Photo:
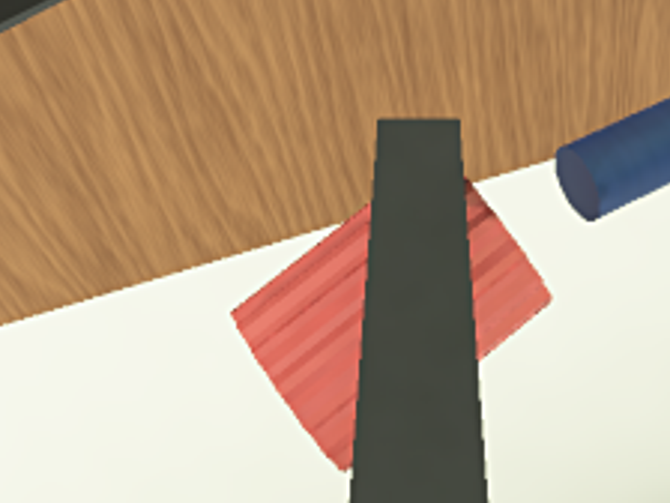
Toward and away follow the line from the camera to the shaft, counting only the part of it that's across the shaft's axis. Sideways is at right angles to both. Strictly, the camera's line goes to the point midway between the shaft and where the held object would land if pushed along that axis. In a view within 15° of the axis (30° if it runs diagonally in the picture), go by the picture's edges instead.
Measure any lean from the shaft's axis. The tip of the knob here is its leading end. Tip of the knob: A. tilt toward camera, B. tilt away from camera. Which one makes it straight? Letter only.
B
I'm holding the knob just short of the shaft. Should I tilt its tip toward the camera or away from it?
Away from the camera.
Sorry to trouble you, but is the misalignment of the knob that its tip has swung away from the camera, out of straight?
No
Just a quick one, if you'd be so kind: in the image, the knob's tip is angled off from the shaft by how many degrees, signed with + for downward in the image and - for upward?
-13°
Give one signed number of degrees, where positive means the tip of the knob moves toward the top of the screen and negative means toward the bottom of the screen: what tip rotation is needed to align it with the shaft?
-13
